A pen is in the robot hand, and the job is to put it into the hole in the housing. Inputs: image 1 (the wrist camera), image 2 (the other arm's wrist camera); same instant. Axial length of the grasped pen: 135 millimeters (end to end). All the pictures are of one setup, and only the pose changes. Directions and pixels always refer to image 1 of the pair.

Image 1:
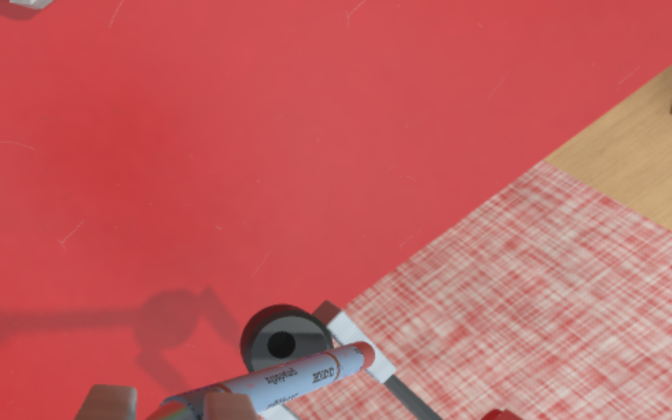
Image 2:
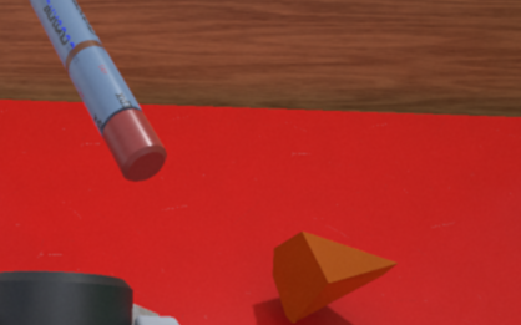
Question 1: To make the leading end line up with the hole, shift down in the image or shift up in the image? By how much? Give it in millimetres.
0.6 mm down

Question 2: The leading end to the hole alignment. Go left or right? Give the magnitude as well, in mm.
25.4 mm left

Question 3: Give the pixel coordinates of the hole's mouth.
(281, 344)

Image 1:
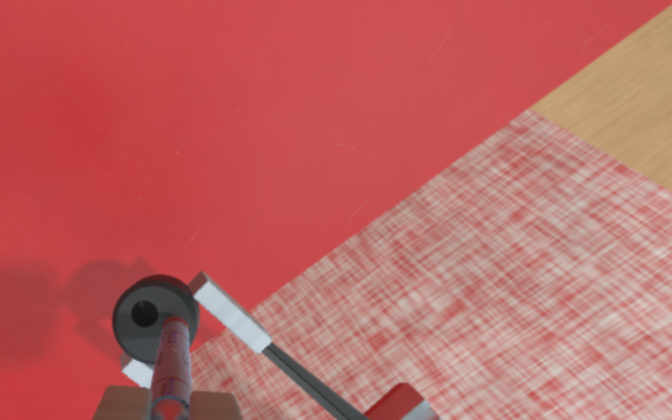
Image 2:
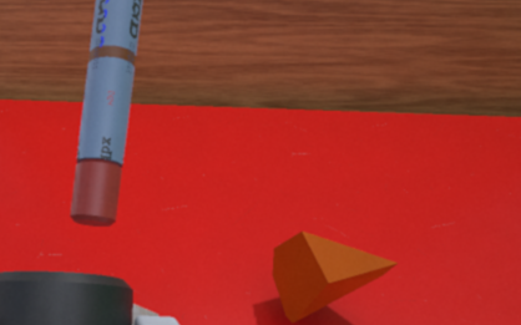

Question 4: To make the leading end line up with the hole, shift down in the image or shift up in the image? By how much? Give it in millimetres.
3.7 mm up

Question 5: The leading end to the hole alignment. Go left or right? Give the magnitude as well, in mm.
14.0 mm left

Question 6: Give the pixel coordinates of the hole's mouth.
(144, 314)
